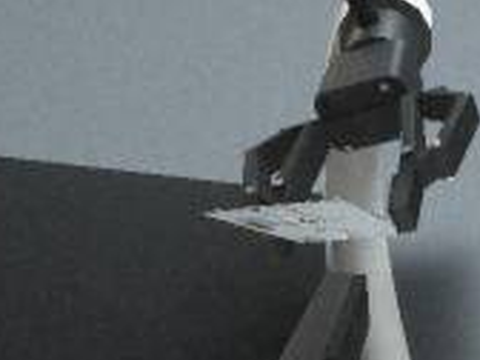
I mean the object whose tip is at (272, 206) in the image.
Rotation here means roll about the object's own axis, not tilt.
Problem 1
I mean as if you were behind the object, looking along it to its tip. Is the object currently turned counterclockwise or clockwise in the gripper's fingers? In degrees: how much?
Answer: counterclockwise, 8°

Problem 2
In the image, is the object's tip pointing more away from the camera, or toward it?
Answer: toward

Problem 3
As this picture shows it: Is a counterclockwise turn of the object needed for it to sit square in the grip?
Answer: yes
